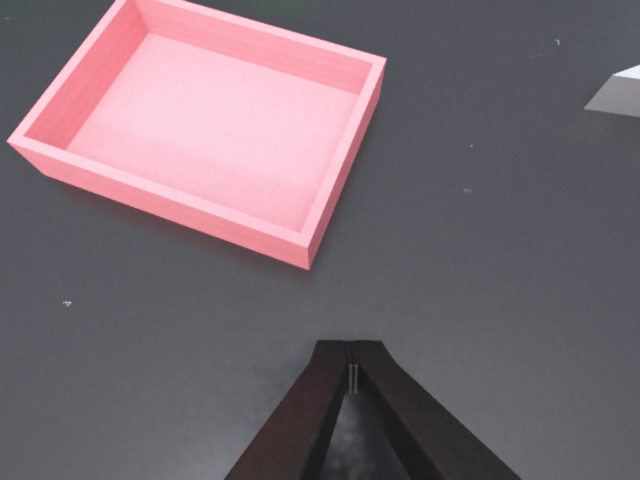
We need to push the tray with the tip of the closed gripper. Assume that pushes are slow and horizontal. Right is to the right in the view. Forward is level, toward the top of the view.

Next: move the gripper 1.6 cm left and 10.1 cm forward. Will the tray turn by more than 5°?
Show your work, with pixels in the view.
The push goes from (349, 352) to (305, 107).
In the view, it goes mostly up.
The center of mass is at (214, 124).
The push's line passes right of the center of mass.
Pushing up, right of the center of mass, turns it counterclockwise.
Answer: Yes.
